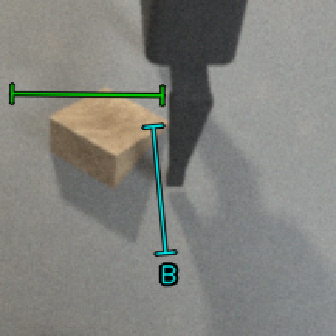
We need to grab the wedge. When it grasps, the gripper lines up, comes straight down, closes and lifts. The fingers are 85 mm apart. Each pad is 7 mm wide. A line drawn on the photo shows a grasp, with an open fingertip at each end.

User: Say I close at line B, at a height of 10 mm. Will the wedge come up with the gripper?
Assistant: No
